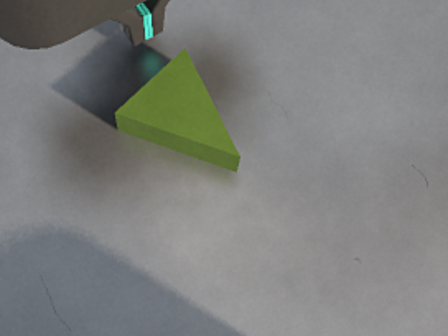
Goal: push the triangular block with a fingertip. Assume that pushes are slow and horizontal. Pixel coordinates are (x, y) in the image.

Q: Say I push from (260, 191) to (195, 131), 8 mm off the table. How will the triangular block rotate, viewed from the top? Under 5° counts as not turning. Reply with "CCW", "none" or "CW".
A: none
